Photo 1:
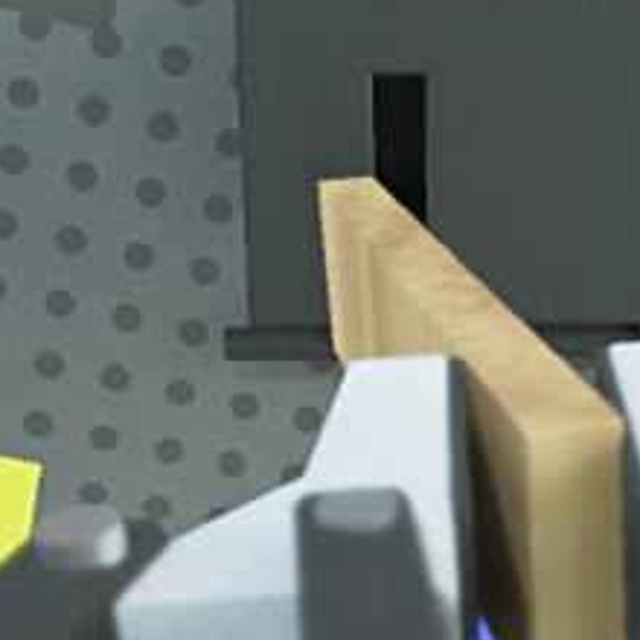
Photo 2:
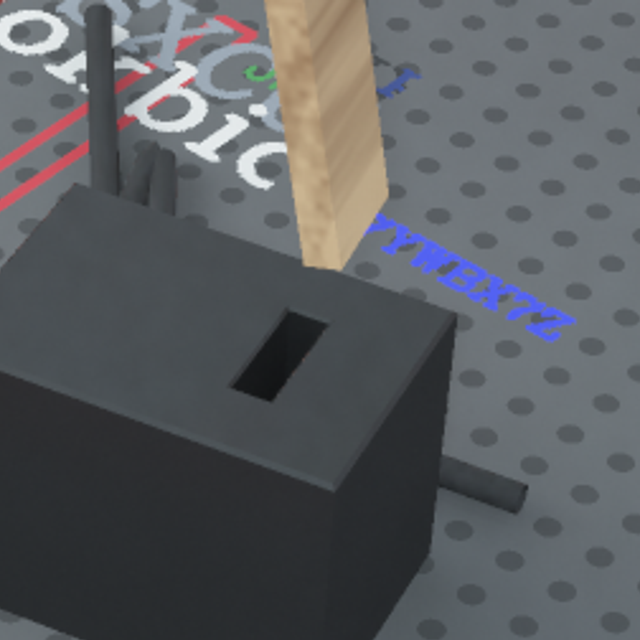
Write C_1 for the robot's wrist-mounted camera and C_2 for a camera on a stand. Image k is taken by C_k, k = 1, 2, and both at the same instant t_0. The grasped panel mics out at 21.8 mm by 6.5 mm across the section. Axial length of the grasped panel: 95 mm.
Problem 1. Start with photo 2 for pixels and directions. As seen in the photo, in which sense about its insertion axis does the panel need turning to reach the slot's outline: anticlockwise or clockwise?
clockwise

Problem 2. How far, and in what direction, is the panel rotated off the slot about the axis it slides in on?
4 degrees counterclockwise

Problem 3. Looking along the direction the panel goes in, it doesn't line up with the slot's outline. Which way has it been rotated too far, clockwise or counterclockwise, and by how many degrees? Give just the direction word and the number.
counterclockwise 4

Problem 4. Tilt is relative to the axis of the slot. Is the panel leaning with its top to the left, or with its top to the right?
Top to the left

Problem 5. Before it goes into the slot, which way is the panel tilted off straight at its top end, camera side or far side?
Far side

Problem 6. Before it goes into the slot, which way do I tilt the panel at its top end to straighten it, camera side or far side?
Camera side

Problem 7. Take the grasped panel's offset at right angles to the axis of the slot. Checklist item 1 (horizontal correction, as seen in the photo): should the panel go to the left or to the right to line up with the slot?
Left

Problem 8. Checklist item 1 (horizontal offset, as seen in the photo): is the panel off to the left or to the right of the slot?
Right

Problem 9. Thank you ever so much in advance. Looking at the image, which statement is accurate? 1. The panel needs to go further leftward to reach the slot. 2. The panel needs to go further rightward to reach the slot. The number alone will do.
1

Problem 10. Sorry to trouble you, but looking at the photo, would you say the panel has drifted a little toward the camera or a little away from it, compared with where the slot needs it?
away

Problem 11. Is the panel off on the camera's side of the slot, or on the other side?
the other side
